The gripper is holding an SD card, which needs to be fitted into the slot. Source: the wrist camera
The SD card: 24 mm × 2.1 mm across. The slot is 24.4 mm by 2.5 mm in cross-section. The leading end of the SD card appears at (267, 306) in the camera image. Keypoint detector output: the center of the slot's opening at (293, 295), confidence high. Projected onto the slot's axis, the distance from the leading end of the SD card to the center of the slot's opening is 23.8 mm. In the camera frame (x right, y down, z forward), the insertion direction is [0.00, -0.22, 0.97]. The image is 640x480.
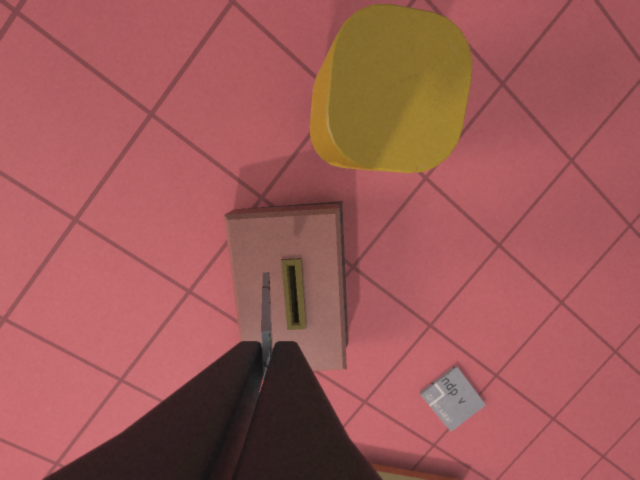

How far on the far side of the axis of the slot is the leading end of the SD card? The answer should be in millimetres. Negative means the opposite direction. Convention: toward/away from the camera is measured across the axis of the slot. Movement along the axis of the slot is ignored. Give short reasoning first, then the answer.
Leading end at (267, 306), slot at (293, 295)
Gap along the axis ≈ 23.8 mm
Pushed straight in, it lands at (277, 279)
Its miss has a component of 10.8 px to the near side
Scale that way ≈ 2.39 px/mm
Offset = 10.8 / 2.39 = 4.5 mm
Answer: -4.5
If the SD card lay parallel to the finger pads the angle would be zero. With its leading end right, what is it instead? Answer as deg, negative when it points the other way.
-9
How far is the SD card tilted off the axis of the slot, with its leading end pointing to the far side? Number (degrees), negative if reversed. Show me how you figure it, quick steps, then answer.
Leading end at (267, 306)
20 mm back along its center line: (268, 345)
If it were straight, that would be at (254, 341)
The difference has a component of 1.4 px to the far side
At about 3.48 px/mm, that's 1.4 / 3.48 = 0.4 mm
Its back end leans asin(0.4 / 20) = 1° that way, so its leading end points to the near side
Answer: -1
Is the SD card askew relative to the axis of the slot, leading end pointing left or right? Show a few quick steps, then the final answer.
Leading end at (267, 306)
20 mm back along its center line: (268, 345)
If it were straight, that would be at (254, 341)
The difference has a component of 13.9 px right
At about 3.9 px/mm, that's 13.9 / 3.9 = 3.6 mm
Its back end leans asin(3.6 / 20) = 10° that way, so its leading end points left
Answer: left
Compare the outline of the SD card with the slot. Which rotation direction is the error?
Clockwise
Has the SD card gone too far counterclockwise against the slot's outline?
No
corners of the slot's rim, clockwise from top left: (288, 266), (294, 265), (299, 323), (293, 324)
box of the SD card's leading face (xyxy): [262, 271, 272, 339]
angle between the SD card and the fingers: 10°
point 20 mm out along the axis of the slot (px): (288, 320)
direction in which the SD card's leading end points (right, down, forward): [-0.16, -0.29, 0.94]
